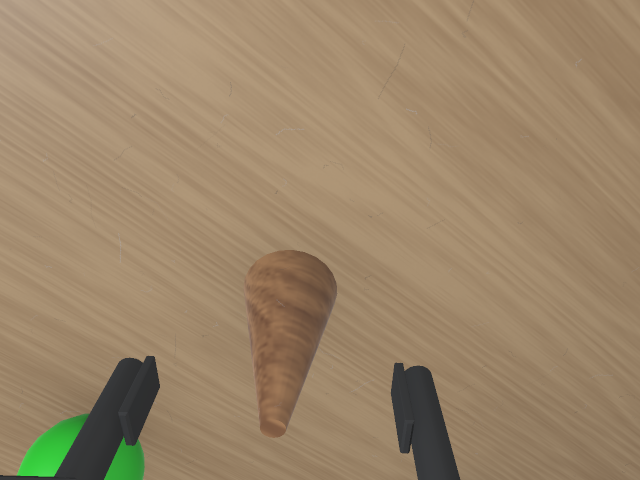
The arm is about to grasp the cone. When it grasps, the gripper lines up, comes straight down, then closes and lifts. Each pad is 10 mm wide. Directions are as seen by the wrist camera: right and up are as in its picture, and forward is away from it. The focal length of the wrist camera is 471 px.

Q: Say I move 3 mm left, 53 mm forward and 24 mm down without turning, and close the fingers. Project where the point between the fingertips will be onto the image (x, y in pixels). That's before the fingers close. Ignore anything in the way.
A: (281, 398)

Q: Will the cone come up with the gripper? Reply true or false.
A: false
